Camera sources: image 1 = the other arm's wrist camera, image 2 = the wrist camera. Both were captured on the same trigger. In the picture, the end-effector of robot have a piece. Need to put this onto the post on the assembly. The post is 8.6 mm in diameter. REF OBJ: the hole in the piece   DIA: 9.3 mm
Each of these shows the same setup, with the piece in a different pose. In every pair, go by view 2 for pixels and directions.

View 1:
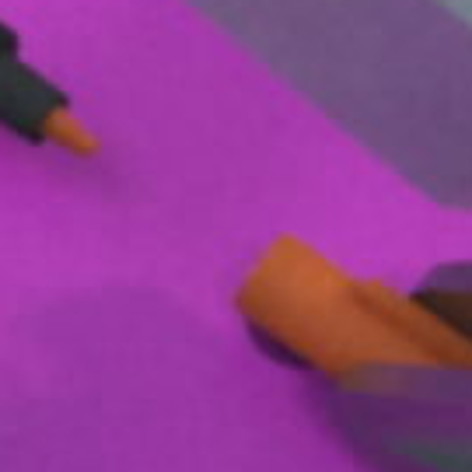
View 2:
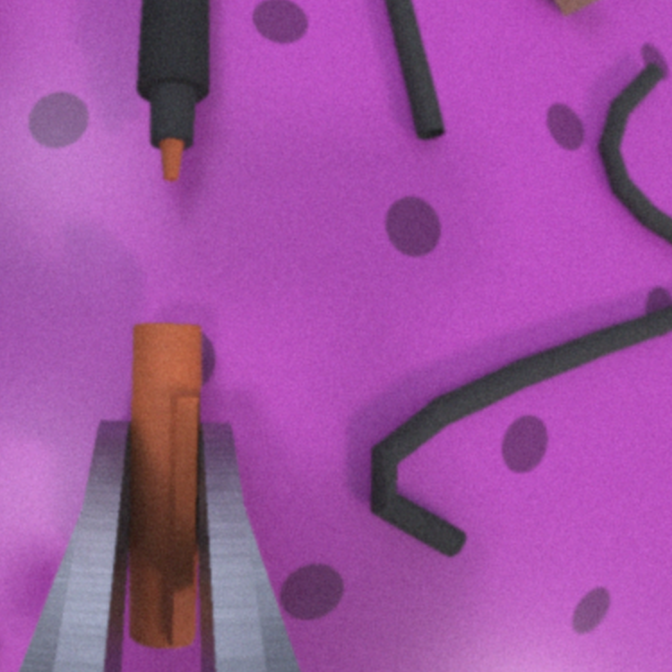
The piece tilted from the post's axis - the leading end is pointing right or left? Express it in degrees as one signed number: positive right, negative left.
0
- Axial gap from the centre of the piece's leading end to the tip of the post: 25.0 mm

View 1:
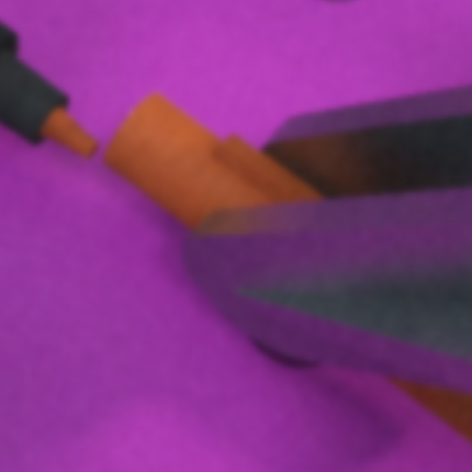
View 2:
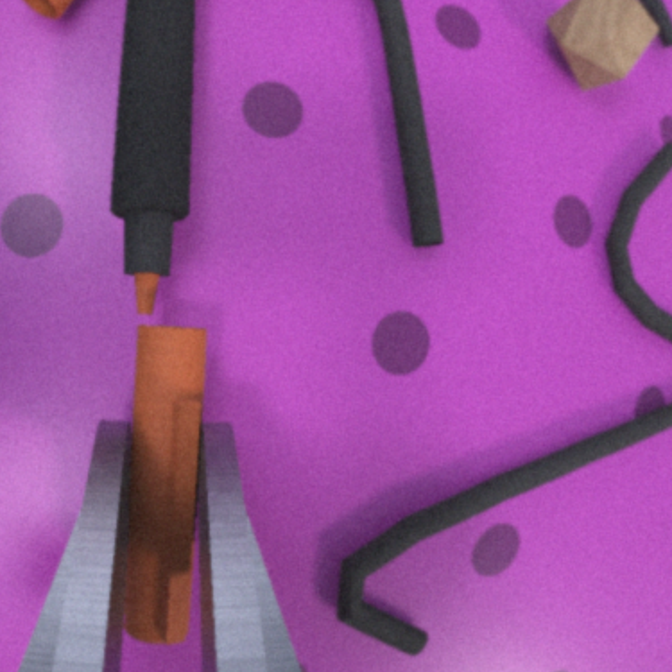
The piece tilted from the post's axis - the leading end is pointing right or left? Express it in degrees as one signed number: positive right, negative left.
1
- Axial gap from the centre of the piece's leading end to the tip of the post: 1.9 mm
